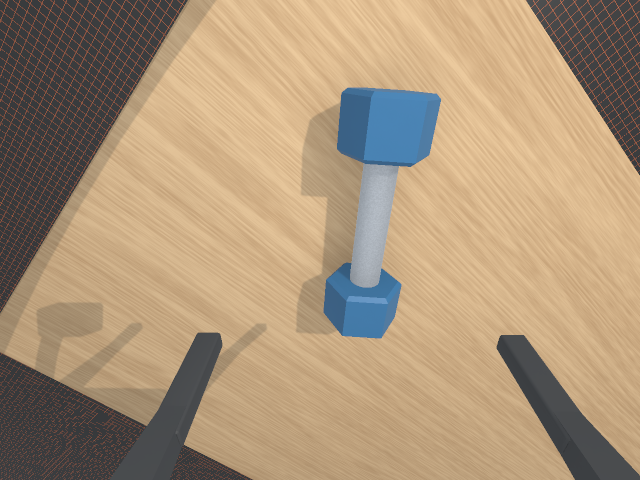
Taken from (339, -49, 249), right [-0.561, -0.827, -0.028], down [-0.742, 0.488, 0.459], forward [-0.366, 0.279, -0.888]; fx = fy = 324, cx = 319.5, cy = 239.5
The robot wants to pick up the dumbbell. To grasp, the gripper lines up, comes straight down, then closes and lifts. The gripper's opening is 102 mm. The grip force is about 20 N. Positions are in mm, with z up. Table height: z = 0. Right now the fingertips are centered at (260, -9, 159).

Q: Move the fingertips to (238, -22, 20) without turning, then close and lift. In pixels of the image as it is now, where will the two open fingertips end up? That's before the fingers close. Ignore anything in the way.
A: (306, 218) and (440, 218)

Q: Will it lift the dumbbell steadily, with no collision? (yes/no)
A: yes
